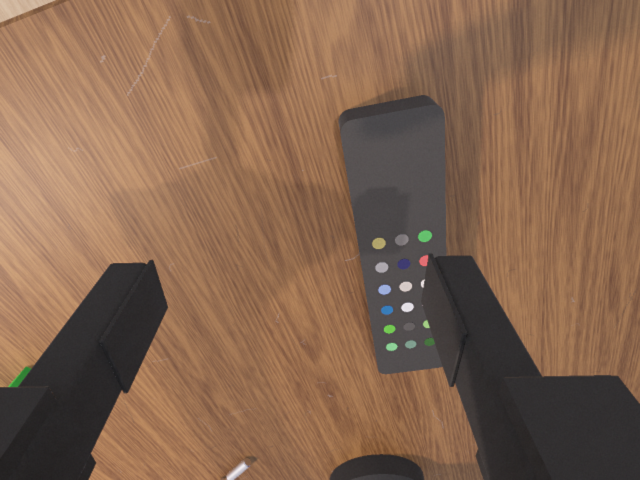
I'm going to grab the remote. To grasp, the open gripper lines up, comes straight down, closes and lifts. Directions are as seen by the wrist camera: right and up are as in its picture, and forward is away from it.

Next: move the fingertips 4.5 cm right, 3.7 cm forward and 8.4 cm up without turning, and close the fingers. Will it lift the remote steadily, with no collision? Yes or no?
No

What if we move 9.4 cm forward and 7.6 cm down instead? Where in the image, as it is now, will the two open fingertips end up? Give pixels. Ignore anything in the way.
(229, 399) and (379, 396)
